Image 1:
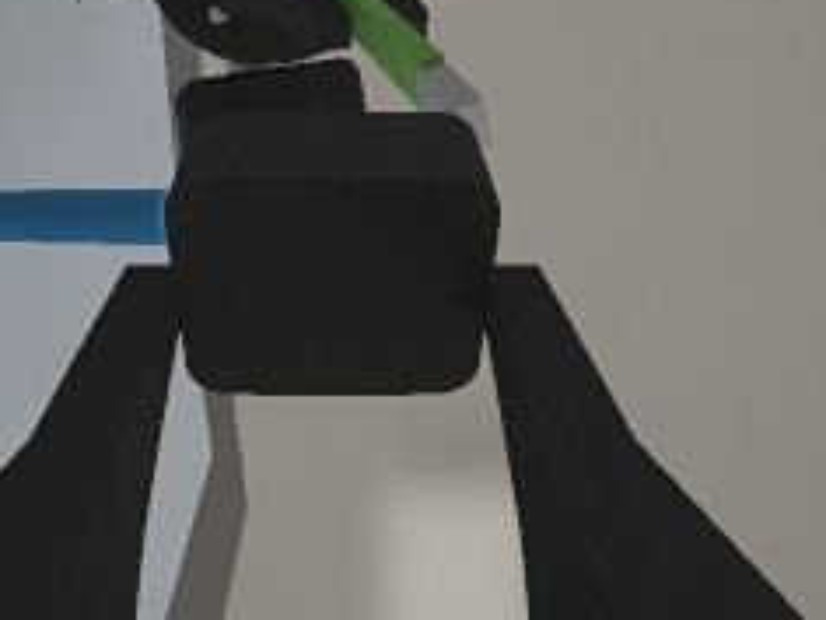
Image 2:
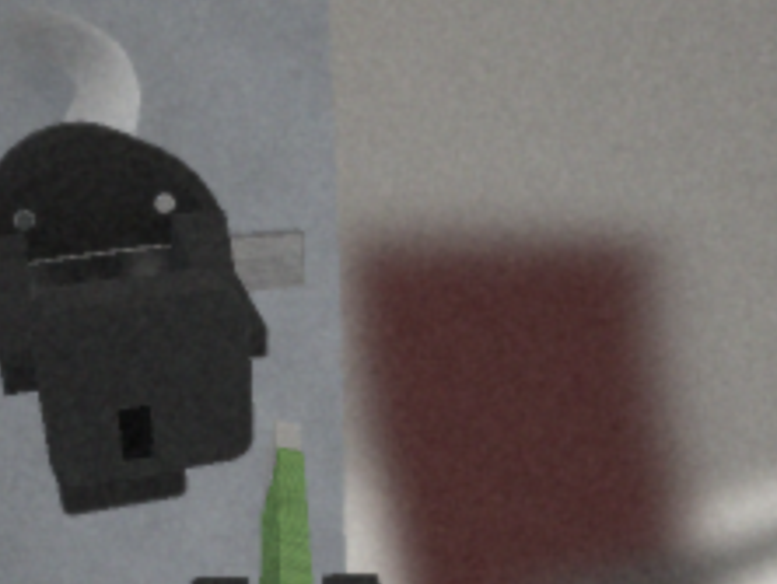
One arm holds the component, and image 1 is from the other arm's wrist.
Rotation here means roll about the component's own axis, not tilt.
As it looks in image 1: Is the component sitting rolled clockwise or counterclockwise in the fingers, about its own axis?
Counterclockwise
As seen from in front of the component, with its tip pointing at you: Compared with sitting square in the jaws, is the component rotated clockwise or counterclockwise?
Counterclockwise
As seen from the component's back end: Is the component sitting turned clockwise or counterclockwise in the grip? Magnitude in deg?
Clockwise, 15°
